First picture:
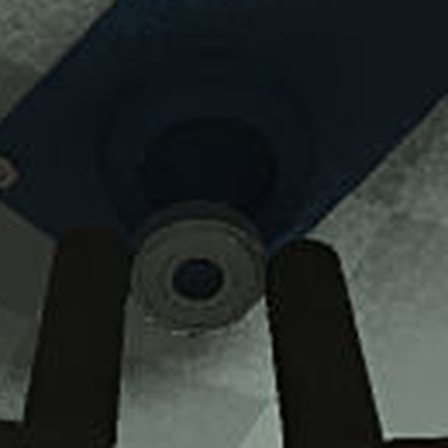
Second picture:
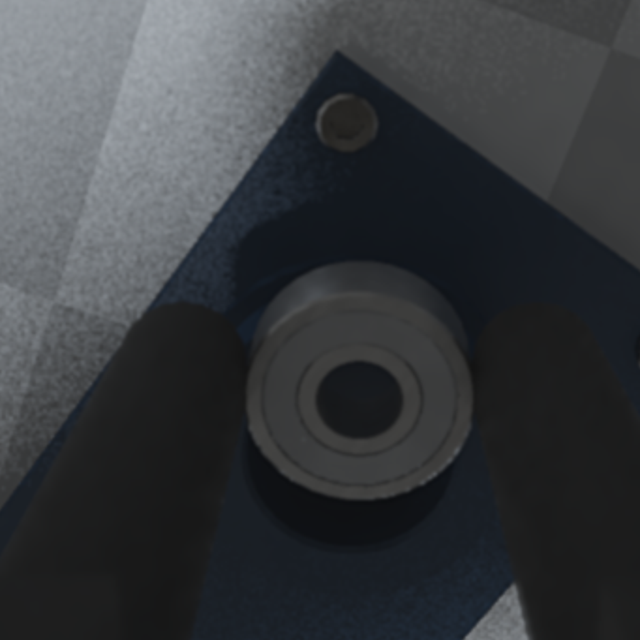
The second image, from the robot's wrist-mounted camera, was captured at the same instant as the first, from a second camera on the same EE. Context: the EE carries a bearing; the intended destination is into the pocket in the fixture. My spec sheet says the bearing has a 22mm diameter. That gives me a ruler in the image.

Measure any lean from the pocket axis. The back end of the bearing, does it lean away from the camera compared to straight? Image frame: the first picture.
No
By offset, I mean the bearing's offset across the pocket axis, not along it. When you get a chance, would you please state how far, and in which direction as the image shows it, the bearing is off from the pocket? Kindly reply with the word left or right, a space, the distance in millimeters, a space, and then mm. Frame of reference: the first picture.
left 2.8 mm
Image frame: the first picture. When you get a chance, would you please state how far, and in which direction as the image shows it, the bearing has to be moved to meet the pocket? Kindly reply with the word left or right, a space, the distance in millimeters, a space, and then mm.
right 2.8 mm
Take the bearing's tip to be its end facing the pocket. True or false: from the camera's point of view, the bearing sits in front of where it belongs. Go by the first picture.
False
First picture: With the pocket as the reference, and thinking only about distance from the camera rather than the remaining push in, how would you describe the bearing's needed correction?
Closer to the camera
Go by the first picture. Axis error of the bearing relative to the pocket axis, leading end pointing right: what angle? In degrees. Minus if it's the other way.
-1
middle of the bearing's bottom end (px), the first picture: (196, 257)
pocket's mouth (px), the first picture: (209, 177)
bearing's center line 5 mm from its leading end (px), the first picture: (197, 271)
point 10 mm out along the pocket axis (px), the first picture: (211, 205)
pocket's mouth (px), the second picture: (350, 457)
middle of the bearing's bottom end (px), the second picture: (360, 362)
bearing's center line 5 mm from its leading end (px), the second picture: (359, 386)
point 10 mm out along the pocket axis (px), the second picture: (349, 505)
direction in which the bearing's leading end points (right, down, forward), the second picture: [0.01, -0.31, 0.95]
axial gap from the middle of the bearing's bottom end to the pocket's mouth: 4.9 mm
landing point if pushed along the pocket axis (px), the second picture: (360, 343)
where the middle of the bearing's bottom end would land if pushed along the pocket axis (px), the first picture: (196, 243)
